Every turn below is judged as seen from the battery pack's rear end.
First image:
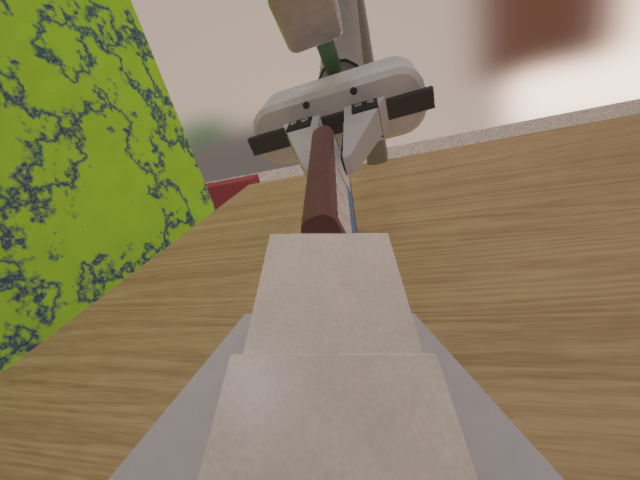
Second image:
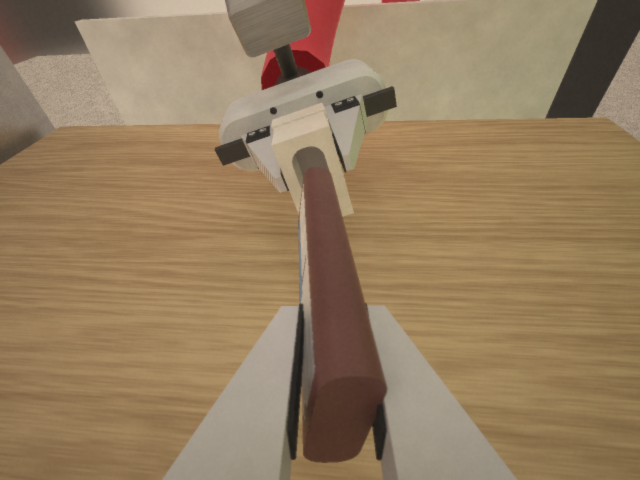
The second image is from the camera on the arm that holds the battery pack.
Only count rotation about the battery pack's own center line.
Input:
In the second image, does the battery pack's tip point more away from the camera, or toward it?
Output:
Away
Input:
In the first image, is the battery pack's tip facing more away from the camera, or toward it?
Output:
Toward
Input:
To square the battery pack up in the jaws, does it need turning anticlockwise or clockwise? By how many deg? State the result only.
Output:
Anticlockwise, 9°
